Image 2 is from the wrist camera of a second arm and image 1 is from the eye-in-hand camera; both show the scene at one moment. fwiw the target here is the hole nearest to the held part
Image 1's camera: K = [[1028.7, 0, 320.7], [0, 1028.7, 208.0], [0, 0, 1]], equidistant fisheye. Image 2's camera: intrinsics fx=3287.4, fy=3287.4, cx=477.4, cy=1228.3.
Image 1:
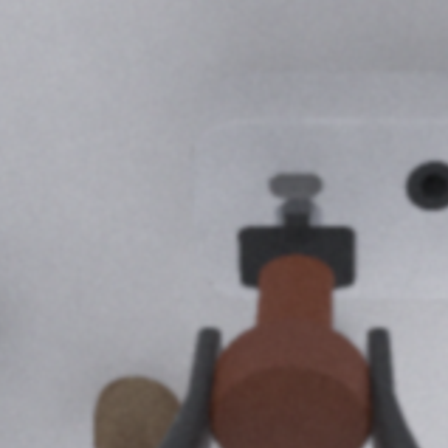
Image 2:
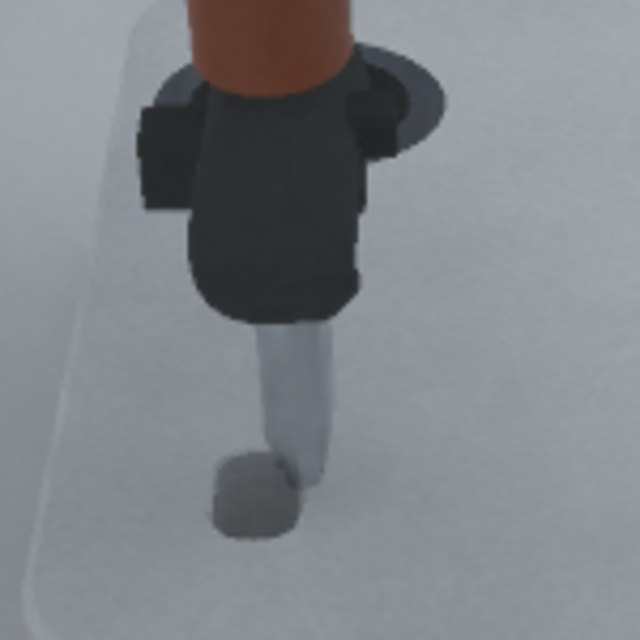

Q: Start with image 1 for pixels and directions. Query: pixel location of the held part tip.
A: (299, 203)
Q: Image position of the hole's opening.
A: (295, 186)
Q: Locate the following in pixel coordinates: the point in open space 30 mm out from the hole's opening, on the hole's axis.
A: (291, 266)
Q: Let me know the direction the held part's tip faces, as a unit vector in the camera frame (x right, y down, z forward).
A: [0.00, -0.47, 0.88]
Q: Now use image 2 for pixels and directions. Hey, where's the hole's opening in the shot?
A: (257, 492)
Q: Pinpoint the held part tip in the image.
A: (304, 467)
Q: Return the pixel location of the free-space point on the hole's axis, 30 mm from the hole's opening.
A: (232, 61)
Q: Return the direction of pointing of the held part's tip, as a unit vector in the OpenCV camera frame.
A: [0.03, 0.71, 0.70]
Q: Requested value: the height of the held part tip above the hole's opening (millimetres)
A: 1.5 mm
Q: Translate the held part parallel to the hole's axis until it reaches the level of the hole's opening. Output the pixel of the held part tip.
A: (305, 486)
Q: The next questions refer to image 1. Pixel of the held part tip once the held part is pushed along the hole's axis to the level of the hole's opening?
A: (299, 200)
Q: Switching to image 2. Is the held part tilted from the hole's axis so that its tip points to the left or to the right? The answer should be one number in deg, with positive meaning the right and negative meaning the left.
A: 1
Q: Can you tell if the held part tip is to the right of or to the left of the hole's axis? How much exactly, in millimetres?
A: Right, 3.2 mm
